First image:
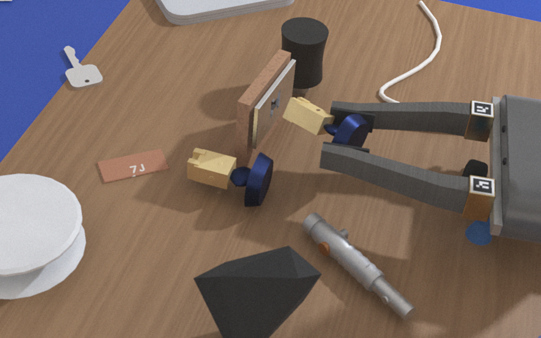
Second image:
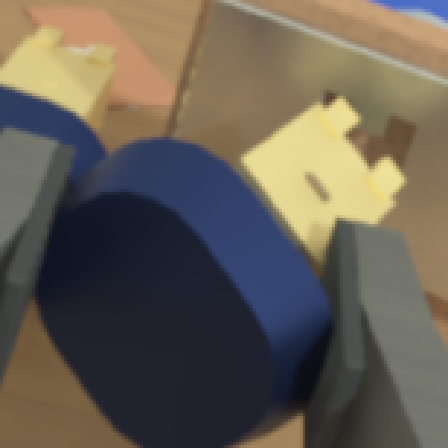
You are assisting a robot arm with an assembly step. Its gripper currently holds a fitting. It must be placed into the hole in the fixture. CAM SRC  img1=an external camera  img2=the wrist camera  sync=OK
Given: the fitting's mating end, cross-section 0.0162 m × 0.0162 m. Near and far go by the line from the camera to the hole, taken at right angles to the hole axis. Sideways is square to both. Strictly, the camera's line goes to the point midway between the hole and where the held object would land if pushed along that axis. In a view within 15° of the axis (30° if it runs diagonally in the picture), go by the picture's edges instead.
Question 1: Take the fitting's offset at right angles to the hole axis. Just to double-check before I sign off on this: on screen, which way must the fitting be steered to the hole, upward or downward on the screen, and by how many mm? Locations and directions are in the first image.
Downward, 1.7 mm
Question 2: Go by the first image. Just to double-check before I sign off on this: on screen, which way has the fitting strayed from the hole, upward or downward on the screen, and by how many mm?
Upward, 1.7 mm
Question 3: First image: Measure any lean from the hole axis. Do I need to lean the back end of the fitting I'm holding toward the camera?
No.
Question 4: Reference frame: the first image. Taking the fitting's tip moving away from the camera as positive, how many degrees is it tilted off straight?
9°
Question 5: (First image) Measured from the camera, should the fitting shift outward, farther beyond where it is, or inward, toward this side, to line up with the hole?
Outward
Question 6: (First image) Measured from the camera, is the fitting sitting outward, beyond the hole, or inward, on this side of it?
Inward
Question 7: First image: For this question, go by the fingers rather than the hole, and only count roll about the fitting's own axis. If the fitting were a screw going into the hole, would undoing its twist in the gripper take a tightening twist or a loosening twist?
It would take a loosening twist of 29 degrees.
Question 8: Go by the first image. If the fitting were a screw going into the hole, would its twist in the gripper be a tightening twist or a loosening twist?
It would be a tightening twist of 29 degrees.
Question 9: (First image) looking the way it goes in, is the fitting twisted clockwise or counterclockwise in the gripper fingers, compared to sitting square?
clockwise
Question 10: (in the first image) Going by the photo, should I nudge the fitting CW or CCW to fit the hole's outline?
Nudge it 30° CCW.
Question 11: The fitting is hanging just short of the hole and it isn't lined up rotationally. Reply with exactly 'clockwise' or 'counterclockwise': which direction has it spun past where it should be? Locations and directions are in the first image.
clockwise
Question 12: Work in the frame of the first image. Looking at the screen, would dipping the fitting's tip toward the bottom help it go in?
Yes
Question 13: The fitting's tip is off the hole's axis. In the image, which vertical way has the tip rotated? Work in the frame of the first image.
Up
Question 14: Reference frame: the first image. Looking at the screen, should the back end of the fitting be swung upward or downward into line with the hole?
upward
